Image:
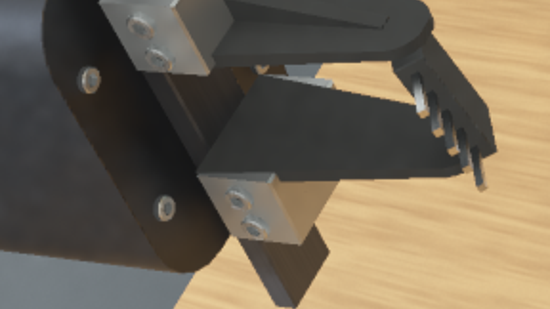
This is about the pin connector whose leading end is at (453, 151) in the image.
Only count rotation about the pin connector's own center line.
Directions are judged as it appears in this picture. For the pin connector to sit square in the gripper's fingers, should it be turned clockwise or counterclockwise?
clockwise
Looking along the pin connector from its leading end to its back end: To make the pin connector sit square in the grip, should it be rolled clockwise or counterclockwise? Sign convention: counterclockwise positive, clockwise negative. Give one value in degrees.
-10
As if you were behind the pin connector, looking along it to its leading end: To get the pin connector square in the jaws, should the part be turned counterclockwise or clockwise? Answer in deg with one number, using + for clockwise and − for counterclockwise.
-10
